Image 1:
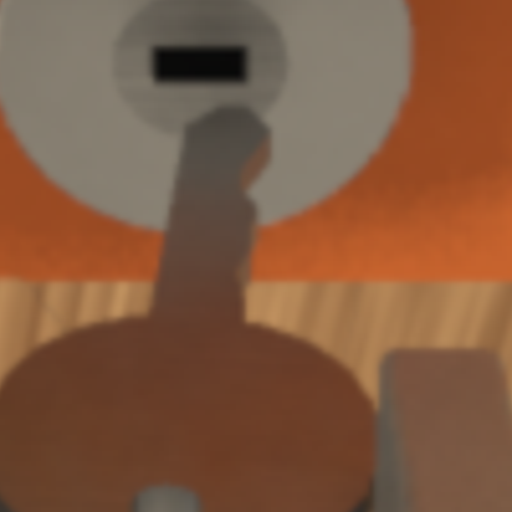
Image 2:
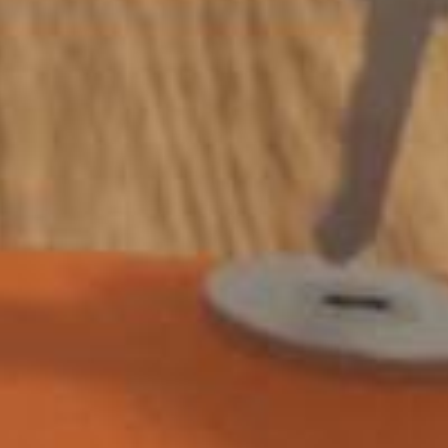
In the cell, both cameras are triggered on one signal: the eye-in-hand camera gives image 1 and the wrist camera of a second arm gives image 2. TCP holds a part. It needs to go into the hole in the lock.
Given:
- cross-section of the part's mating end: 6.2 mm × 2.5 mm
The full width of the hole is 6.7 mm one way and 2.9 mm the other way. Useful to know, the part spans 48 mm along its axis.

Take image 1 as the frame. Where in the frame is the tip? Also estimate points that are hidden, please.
[234, 120]
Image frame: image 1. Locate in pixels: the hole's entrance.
[200, 64]
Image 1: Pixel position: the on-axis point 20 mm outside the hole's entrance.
[201, 227]
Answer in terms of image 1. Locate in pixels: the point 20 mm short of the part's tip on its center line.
[207, 288]
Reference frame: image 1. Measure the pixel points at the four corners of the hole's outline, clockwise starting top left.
[152, 46], [248, 46], [248, 82], [152, 83]
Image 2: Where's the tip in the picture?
[331, 260]
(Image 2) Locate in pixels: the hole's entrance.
[357, 302]
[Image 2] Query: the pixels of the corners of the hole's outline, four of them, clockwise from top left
[319, 295], [385, 300], [394, 310], [327, 305]
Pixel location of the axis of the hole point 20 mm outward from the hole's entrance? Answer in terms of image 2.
[390, 102]
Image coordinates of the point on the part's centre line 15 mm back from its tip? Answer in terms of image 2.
[371, 113]
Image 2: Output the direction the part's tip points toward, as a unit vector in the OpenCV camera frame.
[-0.29, 0.92, 0.26]
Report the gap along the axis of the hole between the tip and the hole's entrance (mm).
3.2
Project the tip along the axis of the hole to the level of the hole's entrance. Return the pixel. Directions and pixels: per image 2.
[326, 292]
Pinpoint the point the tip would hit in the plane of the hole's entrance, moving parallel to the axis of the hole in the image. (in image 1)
[234, 95]
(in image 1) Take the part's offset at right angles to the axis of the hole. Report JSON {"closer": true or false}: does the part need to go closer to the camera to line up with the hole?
{"closer": true}
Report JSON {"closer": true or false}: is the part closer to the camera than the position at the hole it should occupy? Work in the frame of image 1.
{"closer": false}
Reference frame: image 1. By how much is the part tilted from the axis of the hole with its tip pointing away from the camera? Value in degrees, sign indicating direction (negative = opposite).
0
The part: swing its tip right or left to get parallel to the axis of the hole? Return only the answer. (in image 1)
left
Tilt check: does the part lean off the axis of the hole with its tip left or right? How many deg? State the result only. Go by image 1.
6 degrees right
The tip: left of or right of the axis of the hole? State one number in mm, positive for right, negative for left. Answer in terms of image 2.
-3.1
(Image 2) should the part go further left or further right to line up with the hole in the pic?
further right
